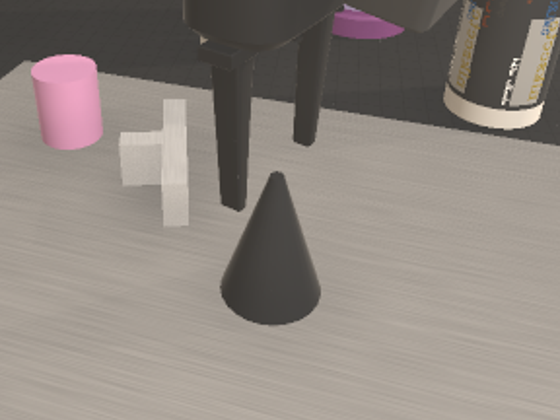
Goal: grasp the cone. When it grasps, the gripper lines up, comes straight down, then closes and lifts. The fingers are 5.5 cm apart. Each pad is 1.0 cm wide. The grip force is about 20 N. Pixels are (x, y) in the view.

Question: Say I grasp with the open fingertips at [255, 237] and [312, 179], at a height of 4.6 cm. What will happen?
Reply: It's held firmly, and lifts cleanly.
